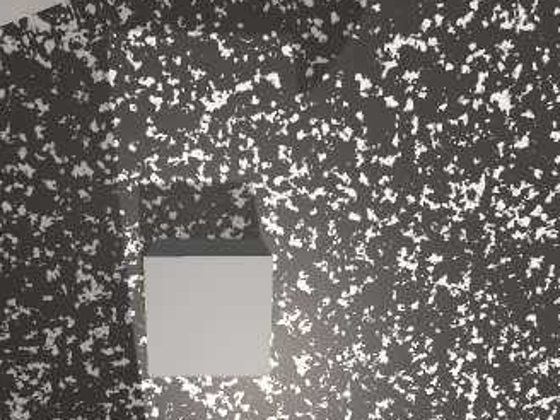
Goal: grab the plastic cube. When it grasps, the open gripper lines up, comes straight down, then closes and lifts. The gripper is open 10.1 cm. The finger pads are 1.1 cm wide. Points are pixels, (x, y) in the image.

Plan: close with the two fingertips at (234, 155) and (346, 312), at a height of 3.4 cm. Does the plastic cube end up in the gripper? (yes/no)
no
